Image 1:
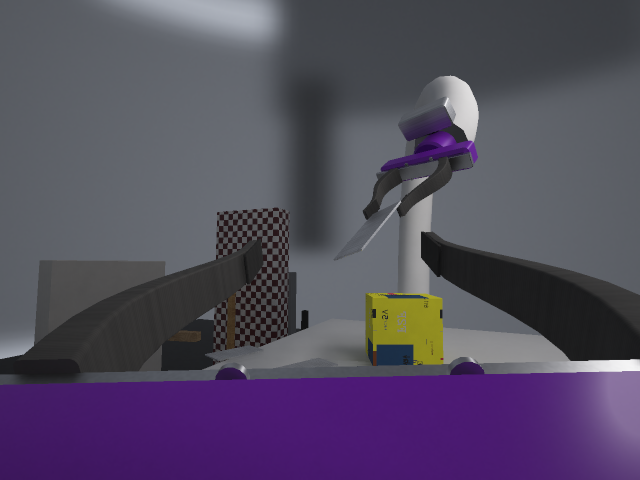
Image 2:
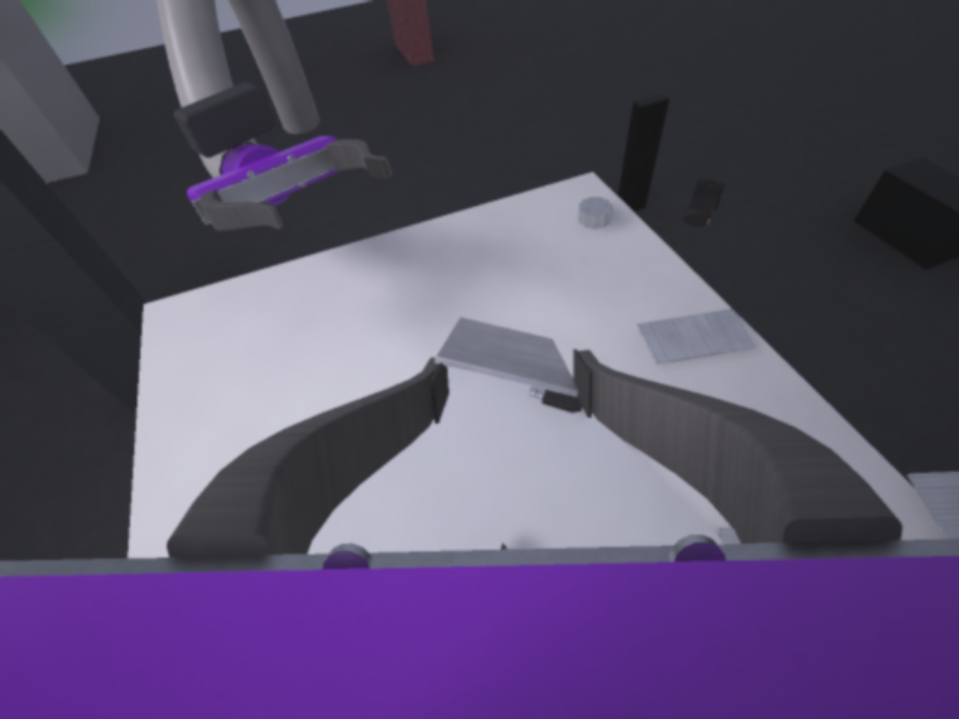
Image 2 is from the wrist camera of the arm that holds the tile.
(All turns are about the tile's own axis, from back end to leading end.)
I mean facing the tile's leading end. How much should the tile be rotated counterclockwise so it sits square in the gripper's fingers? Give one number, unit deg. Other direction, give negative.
-16.4

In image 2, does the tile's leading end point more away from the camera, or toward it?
Away

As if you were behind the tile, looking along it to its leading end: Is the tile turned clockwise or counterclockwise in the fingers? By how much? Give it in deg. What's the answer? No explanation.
16.4° clockwise
